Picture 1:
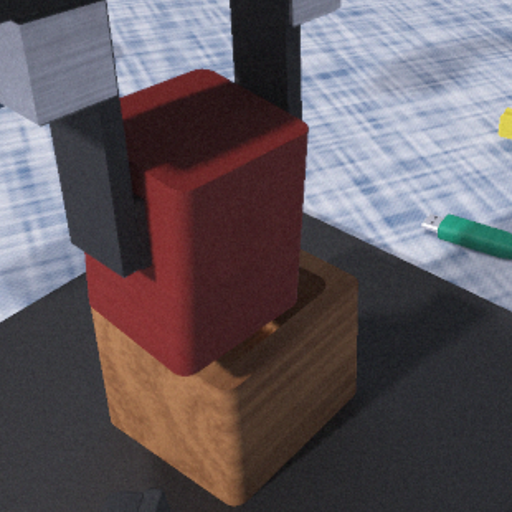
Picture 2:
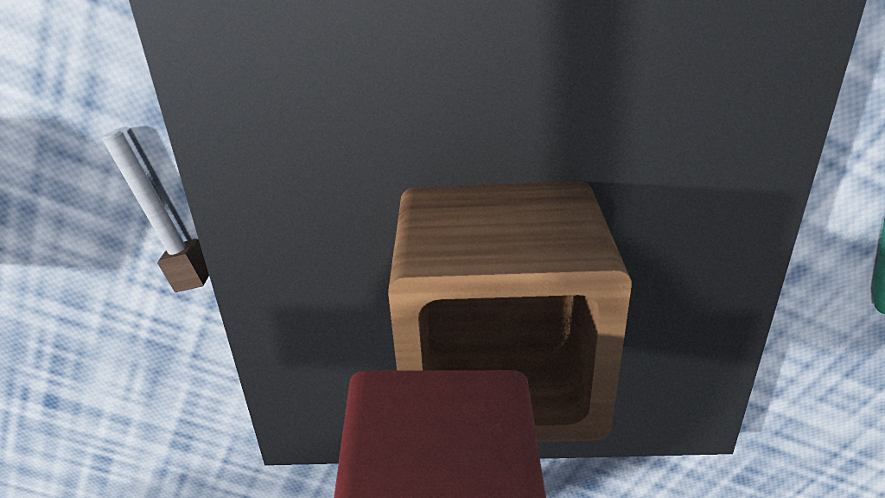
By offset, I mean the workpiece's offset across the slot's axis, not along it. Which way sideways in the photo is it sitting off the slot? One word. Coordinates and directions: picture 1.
left
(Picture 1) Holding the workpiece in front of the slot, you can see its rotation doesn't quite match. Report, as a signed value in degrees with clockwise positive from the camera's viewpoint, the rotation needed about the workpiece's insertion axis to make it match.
-3 degrees
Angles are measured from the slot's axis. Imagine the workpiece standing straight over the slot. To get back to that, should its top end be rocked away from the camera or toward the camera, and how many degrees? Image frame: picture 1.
Away from the camera, 3 degrees.
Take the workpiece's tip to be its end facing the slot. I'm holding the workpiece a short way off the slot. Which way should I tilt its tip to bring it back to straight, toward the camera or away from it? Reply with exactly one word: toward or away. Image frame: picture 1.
toward
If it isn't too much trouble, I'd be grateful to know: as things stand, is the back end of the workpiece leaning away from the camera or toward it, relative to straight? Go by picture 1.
Toward
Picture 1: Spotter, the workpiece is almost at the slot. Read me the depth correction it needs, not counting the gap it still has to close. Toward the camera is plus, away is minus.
-14.0 mm
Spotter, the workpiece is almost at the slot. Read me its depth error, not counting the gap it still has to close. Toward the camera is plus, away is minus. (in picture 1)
+14.0 mm
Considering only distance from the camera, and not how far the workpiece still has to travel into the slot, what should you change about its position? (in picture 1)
Move it farther from the camera
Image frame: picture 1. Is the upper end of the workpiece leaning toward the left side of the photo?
No
